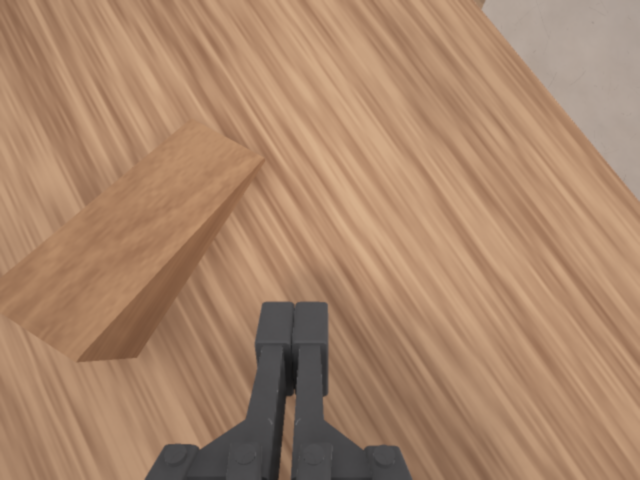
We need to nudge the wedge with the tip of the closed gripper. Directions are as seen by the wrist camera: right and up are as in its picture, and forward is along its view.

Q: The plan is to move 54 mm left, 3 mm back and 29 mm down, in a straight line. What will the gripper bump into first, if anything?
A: Nothing
